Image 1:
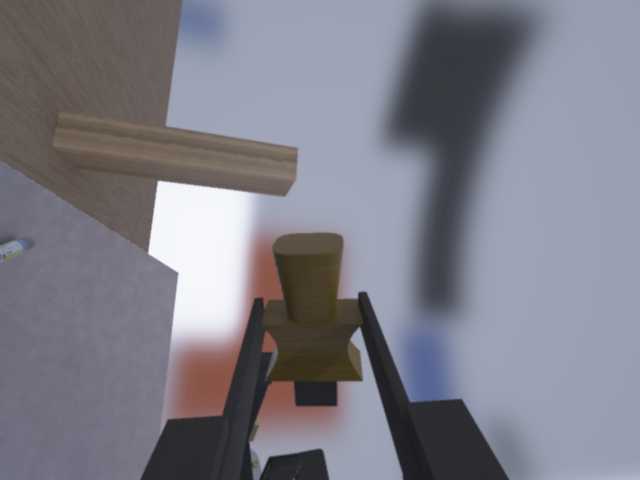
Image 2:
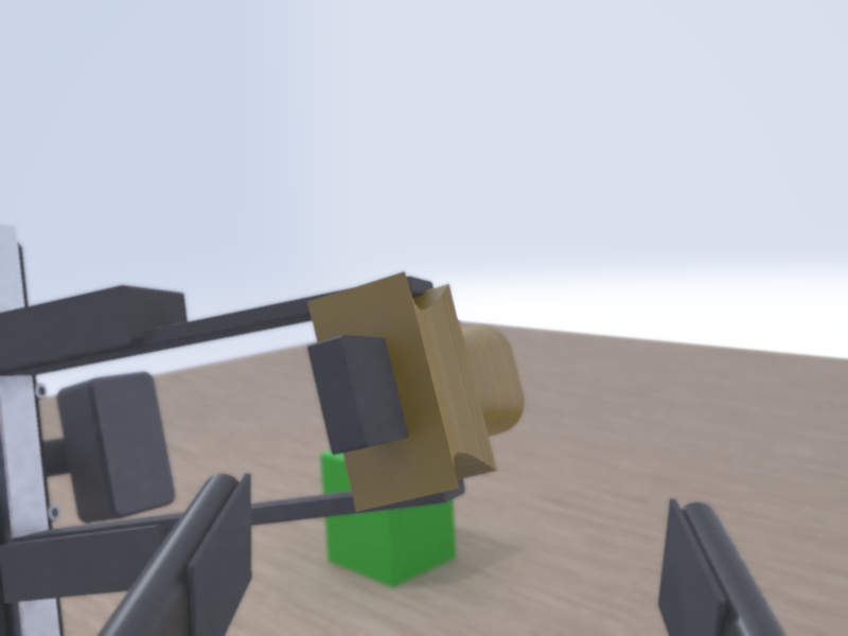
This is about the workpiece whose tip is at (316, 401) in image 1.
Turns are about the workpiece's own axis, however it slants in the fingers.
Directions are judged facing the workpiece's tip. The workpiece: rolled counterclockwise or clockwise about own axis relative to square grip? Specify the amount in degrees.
5.6 degrees counterclockwise
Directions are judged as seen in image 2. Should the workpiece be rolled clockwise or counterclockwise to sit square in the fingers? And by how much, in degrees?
5.6 degrees clockwise
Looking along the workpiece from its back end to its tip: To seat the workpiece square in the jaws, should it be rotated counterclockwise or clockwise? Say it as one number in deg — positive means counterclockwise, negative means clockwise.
5.6
